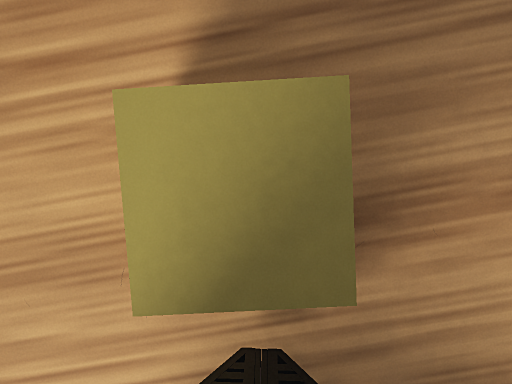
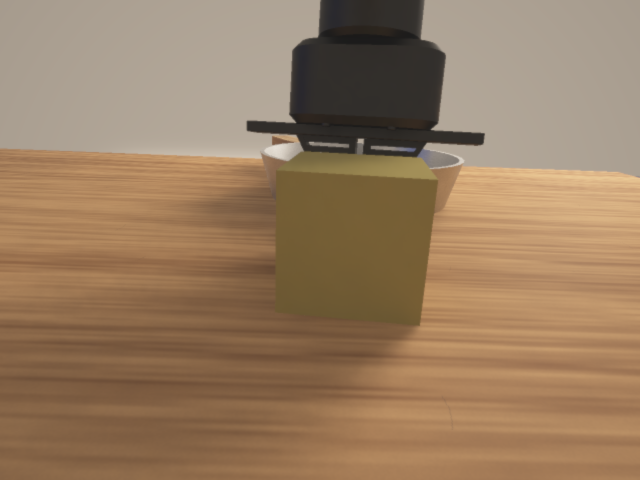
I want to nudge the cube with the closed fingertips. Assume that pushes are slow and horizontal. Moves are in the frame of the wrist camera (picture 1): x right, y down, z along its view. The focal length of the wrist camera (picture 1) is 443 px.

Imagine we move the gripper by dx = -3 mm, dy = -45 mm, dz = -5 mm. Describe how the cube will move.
It slides along with almost no turn.
